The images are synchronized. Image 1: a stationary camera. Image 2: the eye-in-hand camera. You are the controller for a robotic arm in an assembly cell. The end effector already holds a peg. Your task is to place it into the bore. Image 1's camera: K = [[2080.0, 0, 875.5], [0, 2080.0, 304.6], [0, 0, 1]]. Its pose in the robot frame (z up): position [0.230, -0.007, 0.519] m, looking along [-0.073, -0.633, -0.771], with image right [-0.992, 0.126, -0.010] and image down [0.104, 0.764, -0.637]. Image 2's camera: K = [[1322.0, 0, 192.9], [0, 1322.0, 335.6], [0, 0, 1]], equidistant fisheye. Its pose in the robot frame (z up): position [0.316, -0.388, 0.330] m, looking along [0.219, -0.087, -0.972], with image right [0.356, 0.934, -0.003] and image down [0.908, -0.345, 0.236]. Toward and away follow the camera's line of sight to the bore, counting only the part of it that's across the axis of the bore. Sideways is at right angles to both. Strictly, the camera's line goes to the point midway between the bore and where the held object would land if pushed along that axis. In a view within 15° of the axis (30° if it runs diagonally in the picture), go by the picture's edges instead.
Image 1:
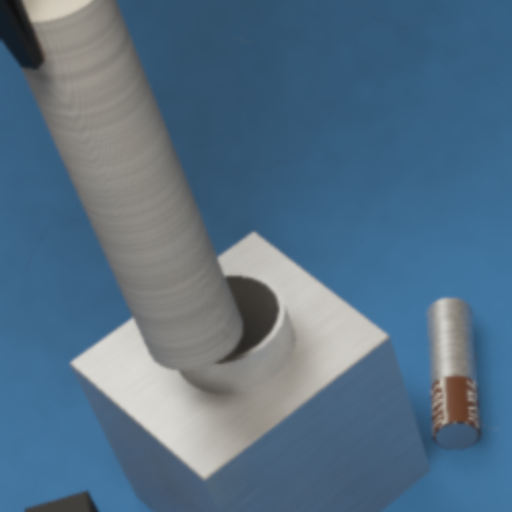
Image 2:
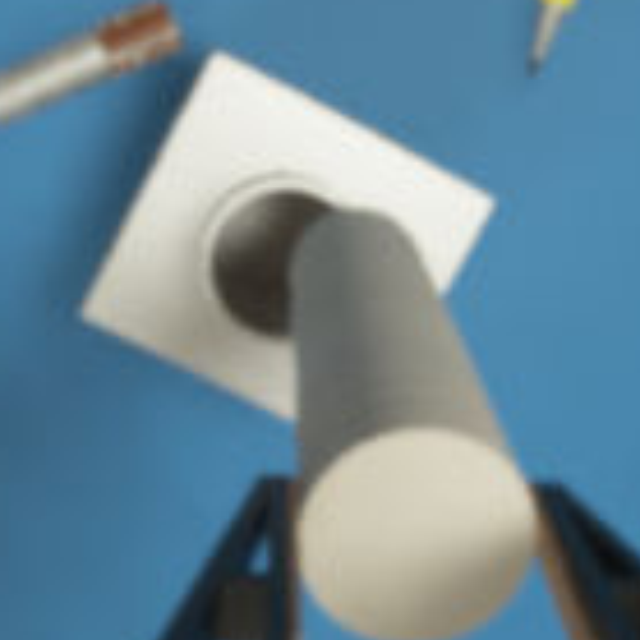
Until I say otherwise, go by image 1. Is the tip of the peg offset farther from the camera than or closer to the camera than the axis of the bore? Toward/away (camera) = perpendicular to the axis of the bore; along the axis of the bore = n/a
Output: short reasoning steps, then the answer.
Tip at x=195, y=335, bore at x=224, y=317
Gap along the axis ≈ 7.6 mm
Pushed straight in, it lands at x=202, y=353
Its miss has a component of 26.6 px closer to the camera
Scale that way ≈ 2.73 px/mm
Offset = 26.6 / 2.73 = 9.7 mm
=> closer
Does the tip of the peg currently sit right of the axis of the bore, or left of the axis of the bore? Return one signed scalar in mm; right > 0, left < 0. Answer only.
-8.7
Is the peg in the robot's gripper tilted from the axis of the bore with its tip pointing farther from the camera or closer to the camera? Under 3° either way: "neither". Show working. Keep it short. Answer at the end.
If it were straight, the peg would be seen about 42° from end-on
It's seen about 47° from end-on
Its rear end leans 47 - 42 = 5° farther from the camera, so its tip points closer to the camera
=> closer
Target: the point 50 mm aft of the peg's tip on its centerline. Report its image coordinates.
x=138, y=200
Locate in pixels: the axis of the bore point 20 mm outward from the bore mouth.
x=205, y=269
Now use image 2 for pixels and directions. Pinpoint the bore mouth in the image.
x=286, y=263
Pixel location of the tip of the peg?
x=357, y=272
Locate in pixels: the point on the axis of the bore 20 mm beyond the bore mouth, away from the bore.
x=293, y=284
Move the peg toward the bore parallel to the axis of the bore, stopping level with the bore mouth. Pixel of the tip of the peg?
x=353, y=264
